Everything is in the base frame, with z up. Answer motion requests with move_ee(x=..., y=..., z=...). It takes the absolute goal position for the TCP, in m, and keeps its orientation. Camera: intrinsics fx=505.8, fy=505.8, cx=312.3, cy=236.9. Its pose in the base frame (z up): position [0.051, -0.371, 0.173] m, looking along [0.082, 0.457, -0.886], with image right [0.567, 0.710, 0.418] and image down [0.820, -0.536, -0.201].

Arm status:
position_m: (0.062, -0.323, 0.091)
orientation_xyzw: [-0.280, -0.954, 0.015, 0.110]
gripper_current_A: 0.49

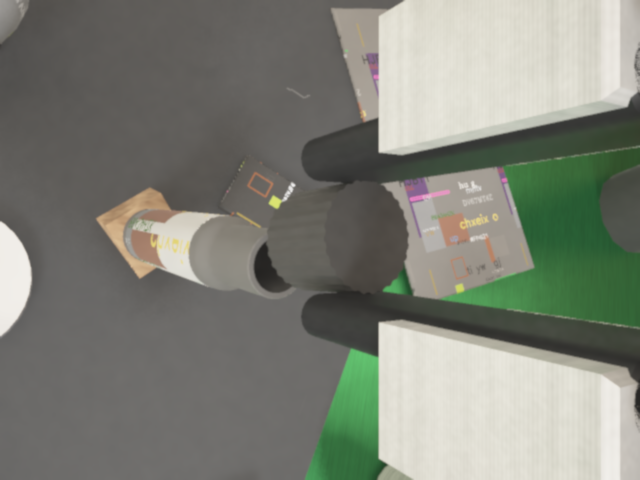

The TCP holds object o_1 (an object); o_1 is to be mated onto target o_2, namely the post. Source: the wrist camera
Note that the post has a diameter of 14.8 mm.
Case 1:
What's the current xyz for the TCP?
(0.062, -0.323, 0.091)
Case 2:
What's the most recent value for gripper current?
0.49 A
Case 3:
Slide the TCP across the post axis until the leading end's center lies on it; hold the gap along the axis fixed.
move_ee(x=0.064, y=-0.330, z=0.090)
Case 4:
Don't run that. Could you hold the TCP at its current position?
move_ee(x=0.062, y=-0.323, z=0.091)
